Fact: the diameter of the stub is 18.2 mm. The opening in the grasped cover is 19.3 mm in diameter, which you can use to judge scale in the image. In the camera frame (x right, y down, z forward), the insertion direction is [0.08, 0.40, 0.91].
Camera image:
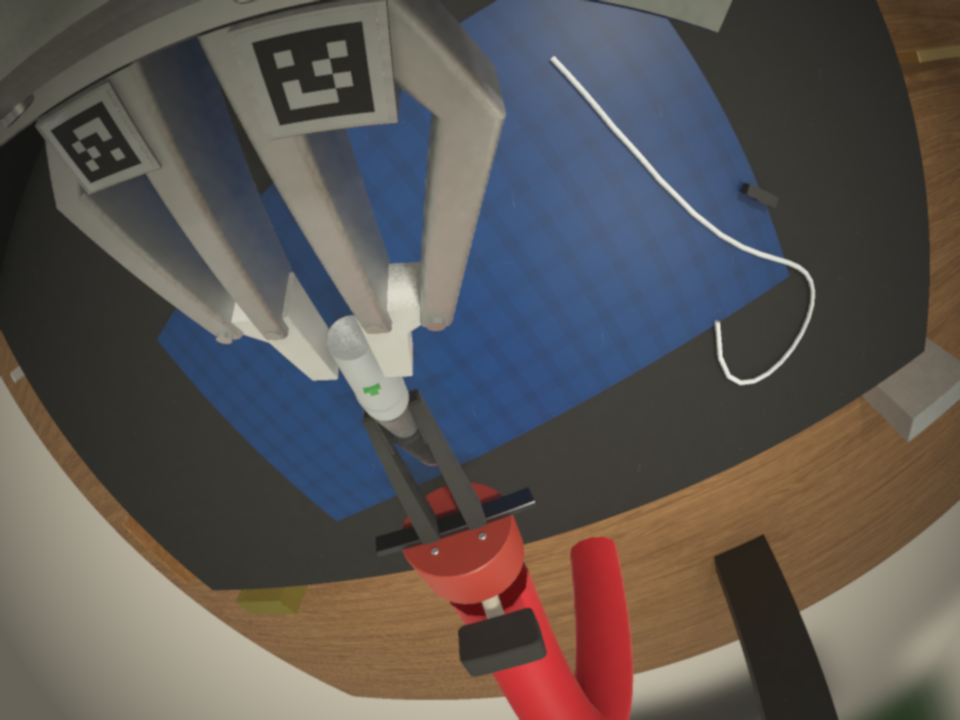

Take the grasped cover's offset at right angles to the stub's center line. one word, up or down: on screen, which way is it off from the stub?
up

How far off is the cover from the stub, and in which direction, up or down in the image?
0.8 mm up

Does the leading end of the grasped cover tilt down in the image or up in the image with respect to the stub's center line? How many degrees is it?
2° up
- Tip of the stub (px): [386, 405]
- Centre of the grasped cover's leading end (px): [385, 398]
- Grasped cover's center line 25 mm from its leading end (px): [375, 381]
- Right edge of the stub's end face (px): [404, 405]
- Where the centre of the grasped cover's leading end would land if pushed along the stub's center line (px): [391, 404]
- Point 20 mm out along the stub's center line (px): [373, 393]
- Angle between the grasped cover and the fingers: 0°
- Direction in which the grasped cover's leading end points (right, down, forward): [-0.05, 0.37, 0.93]

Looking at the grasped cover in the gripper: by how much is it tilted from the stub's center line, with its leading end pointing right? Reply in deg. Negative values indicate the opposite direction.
-8

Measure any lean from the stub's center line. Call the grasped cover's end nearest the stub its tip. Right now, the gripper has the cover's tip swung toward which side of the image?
Left
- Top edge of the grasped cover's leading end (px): [387, 376]
